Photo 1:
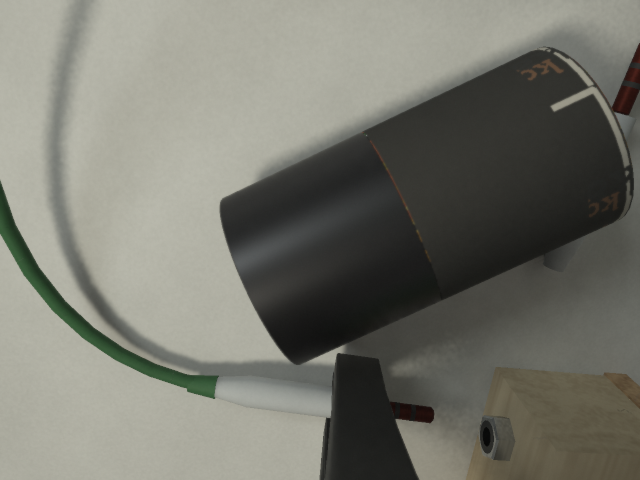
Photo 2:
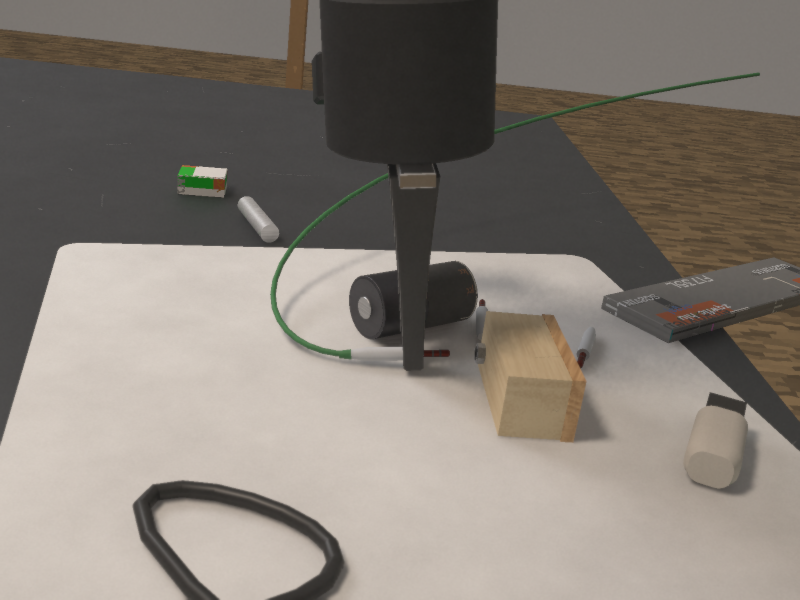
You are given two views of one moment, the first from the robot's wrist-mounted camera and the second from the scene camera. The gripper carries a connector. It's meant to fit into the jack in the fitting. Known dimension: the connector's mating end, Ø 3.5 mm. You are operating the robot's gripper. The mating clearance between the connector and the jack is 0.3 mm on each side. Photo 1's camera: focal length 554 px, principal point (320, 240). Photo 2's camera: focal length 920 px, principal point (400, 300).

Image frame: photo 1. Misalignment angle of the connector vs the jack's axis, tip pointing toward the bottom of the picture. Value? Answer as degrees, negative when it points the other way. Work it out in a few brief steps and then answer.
Tip at (432, 415)
30 mm back along its center line: (297, 397)
If it were straight, that would be at (297, 406)
The difference has a component of 8.7 px toward the top of the picture
At about 4.84 px/mm, that's 8.7 / 4.84 = 1.8 mm
Its tail end leans asin(1.8 / 30) = 3° that way, so its tip points toward the bottom of the picture
Final answer: 3

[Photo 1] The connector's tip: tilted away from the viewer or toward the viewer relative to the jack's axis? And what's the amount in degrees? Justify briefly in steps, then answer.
Tip at (432, 415)
30 mm back along its center line: (297, 397)
If it were straight, that would be at (297, 406)
The difference has a component of 1.2 px away from the viewer
At about 0.52 px/mm, that's 1.2 / 0.52 = 2.3 mm
Its tail end leans asin(2.3 / 30) = 4° that way, so its tip points toward the viewer
Final answer: 4° toward

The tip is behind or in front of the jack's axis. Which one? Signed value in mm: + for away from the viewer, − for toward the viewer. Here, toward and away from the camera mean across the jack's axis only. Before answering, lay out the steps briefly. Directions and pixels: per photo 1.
Photo 1: tip at (432, 415), jack at (486, 436)
Photo 2: tip at (449, 353), jack at (475, 353)
Let g be the gap along the axis, d the offset away from photo 1's camera, and s the offset downward in photo 1
s ≈ -3.7 mm
In photo 1 it looks 11.2 mm out along the axis: 0.91 g + 0.41 d + 0.01 s = 11.2
In photo 2 it looks 1.0 mm across the axis (down is positive): 0.99 d - 0.16 s = 1.0
Solving: g = 12.2 mm, d = 0.4 mm
Final answer: 0.4

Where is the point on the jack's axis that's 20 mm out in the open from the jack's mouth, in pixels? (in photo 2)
(434, 350)

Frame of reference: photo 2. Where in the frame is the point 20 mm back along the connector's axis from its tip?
(408, 353)

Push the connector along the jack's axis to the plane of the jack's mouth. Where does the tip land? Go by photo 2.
(474, 355)

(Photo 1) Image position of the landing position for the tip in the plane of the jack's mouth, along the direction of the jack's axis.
(485, 418)

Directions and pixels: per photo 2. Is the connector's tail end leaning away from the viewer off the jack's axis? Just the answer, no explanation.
yes

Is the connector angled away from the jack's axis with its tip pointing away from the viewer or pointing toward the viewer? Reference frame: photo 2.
toward

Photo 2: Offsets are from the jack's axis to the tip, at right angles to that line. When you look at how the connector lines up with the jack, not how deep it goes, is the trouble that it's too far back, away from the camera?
Yes

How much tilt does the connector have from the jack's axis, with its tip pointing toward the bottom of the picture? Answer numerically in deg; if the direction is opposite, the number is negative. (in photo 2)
-5

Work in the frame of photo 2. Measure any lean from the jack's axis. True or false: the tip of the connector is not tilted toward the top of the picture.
False
